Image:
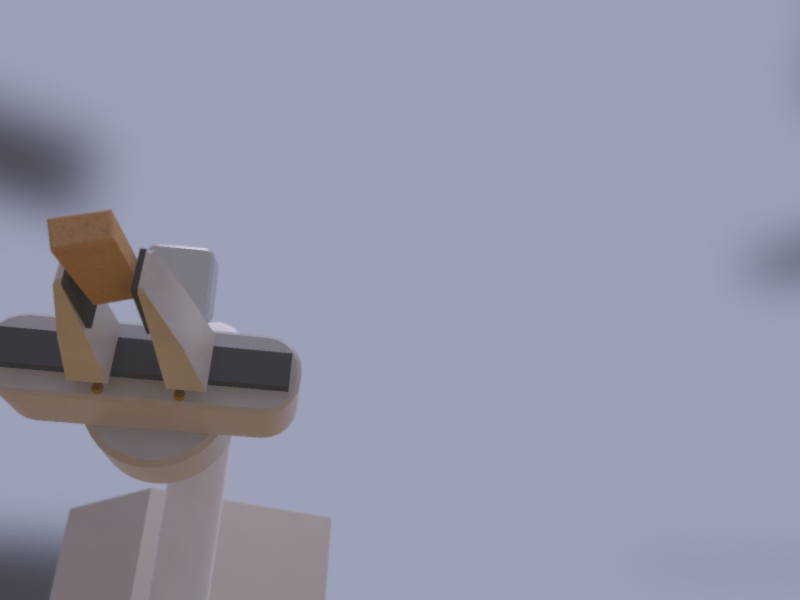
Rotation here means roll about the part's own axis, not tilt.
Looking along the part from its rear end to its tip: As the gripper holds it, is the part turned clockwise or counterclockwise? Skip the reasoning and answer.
Clockwise
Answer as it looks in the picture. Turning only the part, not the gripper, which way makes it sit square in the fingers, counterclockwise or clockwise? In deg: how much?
Clockwise, 16.9 degrees
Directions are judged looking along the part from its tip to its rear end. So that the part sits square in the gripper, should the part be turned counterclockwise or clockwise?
Clockwise
